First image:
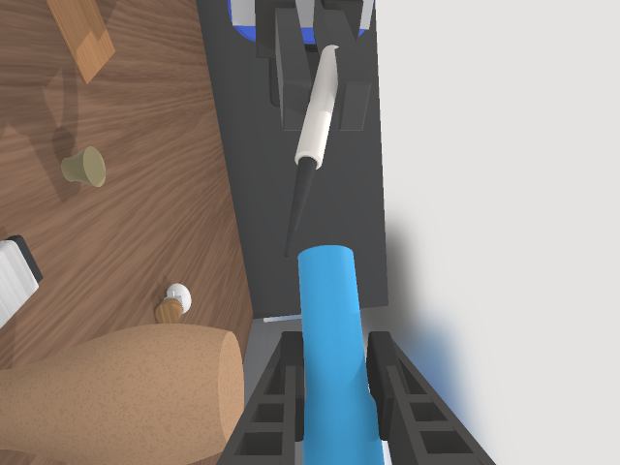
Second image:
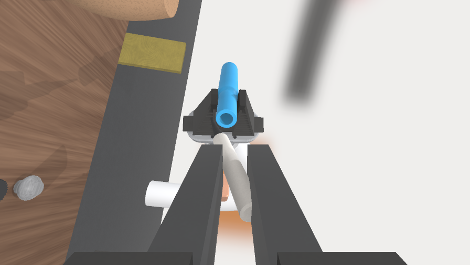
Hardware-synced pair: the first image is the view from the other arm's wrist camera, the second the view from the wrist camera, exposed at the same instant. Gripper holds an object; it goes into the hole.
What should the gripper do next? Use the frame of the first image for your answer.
Tilt the object's back end 13.5° to the left and 10.1° toward the viewer, pivoting on its leading end. Move the object 13 mm to the right. Then slide it straight in.
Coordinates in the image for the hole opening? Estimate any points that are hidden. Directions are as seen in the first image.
(325, 254)
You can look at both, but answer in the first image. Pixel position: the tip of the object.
(286, 255)
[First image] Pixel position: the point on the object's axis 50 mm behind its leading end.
(311, 146)
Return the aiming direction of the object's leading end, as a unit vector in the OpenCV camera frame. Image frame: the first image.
[-0.17, 0.83, -0.53]
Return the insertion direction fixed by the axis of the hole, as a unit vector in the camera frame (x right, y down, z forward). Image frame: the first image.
[0.07, 0.92, -0.39]
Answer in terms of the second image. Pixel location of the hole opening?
(226, 119)
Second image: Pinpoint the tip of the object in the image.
(211, 118)
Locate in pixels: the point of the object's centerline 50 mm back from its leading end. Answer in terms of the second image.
(222, 145)
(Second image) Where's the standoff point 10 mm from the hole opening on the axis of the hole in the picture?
(225, 125)
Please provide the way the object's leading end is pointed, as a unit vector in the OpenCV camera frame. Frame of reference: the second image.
[-0.25, -0.41, 0.88]
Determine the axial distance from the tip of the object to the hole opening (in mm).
0 mm
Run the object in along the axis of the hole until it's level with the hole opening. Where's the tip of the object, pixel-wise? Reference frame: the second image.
(211, 118)
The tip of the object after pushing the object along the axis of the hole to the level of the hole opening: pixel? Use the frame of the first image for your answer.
(286, 256)
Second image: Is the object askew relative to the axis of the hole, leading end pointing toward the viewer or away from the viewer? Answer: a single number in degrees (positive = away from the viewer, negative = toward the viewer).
10.6
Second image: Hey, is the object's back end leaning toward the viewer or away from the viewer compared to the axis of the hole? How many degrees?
toward, 10.6°
